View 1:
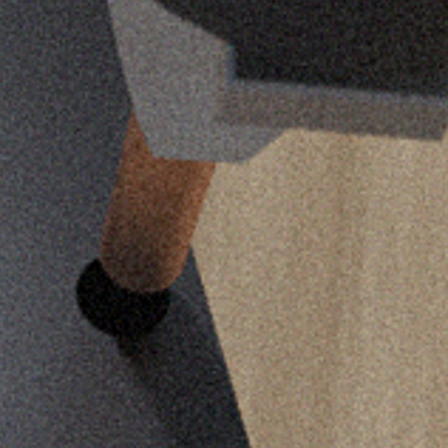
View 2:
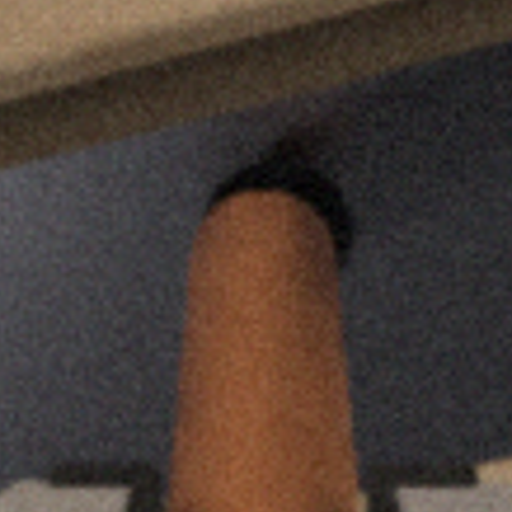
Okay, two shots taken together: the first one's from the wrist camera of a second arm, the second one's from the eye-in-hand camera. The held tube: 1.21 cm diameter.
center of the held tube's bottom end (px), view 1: (142, 253)
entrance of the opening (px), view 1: (122, 294)
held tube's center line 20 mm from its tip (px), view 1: (161, 183)
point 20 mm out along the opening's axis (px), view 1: (140, 226)
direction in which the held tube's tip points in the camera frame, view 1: [-0.08, 0.54, 0.84]
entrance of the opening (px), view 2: (278, 232)
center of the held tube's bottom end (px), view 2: (263, 259)
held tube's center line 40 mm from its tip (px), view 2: (263, 473)
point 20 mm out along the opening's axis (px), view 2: (274, 316)
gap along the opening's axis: 11 mm
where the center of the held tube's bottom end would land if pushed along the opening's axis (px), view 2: (265, 217)
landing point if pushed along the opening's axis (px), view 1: (132, 288)
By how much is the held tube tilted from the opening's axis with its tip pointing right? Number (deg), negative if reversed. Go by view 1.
0
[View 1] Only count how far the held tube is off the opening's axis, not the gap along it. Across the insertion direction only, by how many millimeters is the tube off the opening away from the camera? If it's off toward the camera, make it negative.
+1 mm
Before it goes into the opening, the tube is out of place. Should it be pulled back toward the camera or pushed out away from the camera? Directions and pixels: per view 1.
Pulled back
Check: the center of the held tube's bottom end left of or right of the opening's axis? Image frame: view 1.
right
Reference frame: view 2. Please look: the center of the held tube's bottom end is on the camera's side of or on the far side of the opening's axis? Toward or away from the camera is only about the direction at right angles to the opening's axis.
camera's side
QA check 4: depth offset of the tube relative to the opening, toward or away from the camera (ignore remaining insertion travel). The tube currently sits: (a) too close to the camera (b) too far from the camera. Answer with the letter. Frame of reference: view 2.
a
